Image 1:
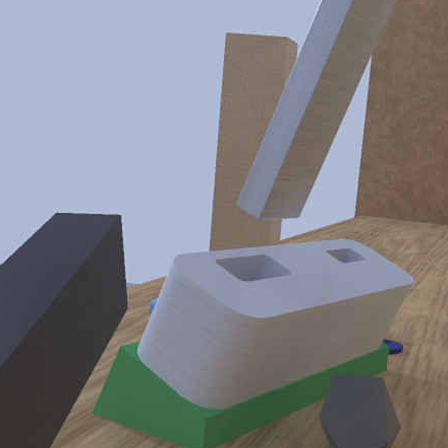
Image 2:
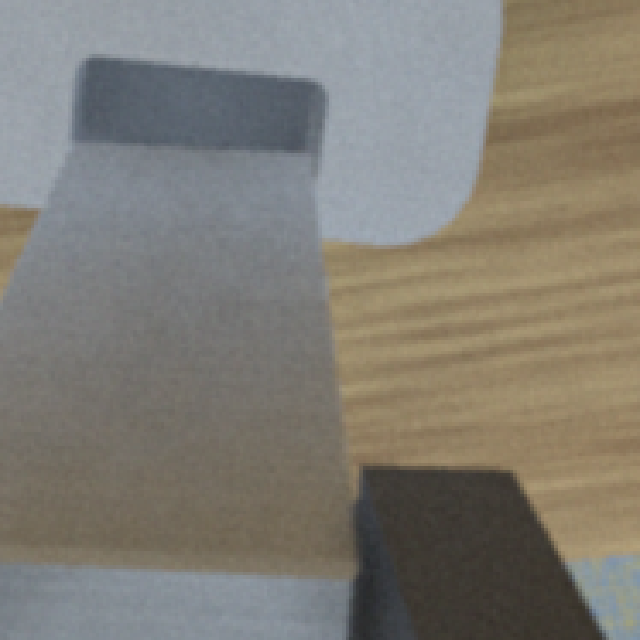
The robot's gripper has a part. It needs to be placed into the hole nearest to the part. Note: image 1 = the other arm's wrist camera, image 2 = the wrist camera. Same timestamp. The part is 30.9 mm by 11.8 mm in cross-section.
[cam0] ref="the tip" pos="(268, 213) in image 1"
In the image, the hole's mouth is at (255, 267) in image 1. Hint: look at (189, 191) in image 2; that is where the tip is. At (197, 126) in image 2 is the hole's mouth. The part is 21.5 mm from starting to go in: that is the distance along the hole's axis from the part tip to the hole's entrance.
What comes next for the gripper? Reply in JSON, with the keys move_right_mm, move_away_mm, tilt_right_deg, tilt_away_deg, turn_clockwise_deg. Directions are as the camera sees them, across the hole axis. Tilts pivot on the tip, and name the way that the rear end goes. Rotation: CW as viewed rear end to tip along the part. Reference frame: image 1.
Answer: {"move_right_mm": 3.9, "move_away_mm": -3.0, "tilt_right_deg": 0, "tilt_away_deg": -2, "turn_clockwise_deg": 4}
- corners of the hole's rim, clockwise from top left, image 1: (212, 259), (266, 254), (294, 274), (242, 282)
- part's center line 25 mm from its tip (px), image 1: (293, 154)
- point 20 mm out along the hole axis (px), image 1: (275, 222)
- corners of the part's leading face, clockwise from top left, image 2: (78, 147), (304, 158), (299, 235), (77, 224)
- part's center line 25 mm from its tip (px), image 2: (182, 239)
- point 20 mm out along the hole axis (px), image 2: (198, 152)
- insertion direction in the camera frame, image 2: [0.00, -0.40, 0.92]
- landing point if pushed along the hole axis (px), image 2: (190, 161)
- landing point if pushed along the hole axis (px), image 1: (247, 260)
